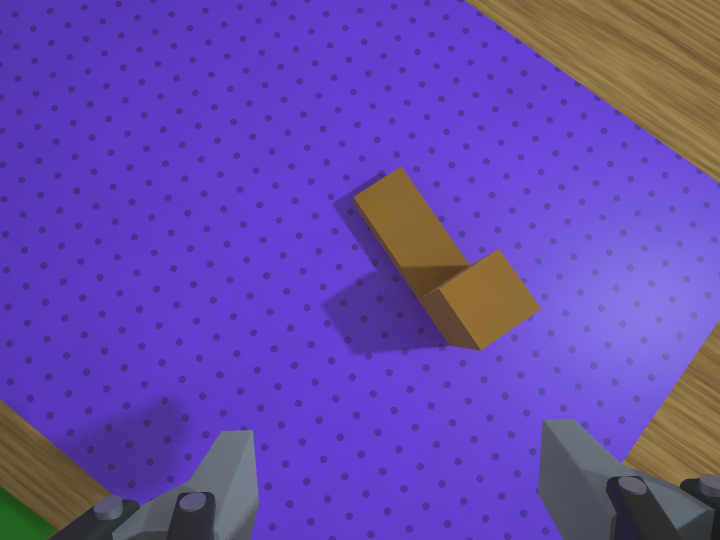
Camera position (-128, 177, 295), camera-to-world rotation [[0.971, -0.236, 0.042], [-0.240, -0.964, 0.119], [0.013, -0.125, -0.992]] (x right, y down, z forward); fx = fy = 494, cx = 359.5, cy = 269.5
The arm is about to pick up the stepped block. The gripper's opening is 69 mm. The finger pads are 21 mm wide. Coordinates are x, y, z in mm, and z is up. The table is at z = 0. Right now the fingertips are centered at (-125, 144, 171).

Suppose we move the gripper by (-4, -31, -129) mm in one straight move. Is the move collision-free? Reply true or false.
true
